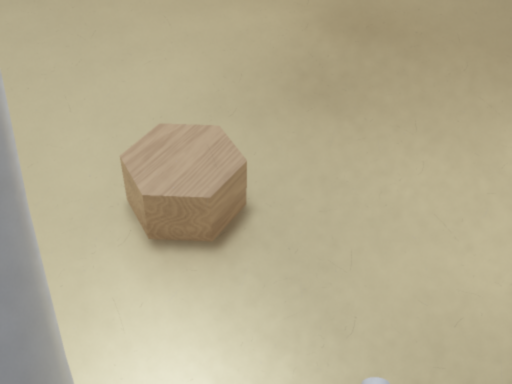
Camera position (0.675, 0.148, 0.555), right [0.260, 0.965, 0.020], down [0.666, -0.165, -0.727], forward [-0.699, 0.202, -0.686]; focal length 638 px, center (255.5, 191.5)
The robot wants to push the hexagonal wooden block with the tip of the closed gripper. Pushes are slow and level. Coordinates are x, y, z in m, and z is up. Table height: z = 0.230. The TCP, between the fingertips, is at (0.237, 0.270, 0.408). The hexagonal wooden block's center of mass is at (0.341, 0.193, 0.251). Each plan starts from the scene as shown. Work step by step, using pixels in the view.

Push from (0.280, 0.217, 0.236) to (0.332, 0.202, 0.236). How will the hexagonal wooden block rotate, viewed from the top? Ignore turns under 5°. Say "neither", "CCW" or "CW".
Center of mass: (184, 180)
Path: (202, 138) to (196, 185)
Looking along the push, its line passes 0.007 m left of the center of mass.
Pushing on the left turns it clockwise.
Answer: CW

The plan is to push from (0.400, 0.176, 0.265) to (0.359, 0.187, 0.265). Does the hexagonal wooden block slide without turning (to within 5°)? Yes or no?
Center of mass: (184, 180)
Path: (174, 229) to (181, 183)
The line of the push goes through the center of mass.
That leaves almost no lever to turn it.
Answer: Yes
